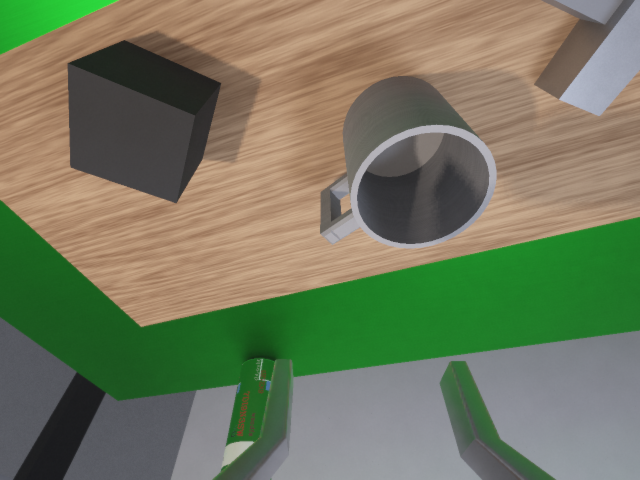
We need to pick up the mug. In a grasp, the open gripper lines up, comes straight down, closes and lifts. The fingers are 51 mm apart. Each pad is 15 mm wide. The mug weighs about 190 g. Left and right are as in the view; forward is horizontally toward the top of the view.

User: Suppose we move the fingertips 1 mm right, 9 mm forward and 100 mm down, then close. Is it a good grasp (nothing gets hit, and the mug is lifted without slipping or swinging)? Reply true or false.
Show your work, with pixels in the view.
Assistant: Open fingertips: (306, 191) and (399, 192)
Their height above the table: 75 mm
Way in: clear.
The fingers overlap it by 8 mm from their tips.
Width at the pads: 4 mm
Once gripped, the pads press on it head-on.
Weight: about 190 g
Center of mass: (396, 160), 30 mm horizontally from the middle of where it's gripped
The pads can hold that.
Answer: true

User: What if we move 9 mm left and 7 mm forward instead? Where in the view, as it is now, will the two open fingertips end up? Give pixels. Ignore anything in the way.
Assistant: (262, 359) and (420, 361)

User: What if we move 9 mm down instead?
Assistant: (294, 347) and (436, 348)

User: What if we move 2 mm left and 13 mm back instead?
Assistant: (288, 390) and (429, 391)

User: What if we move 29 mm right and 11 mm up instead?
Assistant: (385, 405) and (548, 406)

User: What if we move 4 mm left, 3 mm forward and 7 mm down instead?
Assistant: (281, 347) and (427, 348)

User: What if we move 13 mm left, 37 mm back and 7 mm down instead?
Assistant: (268, 400) and (388, 401)

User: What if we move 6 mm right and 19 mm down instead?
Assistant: (312, 323) and (445, 325)

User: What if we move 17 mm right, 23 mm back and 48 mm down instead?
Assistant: (336, 304) and (440, 305)
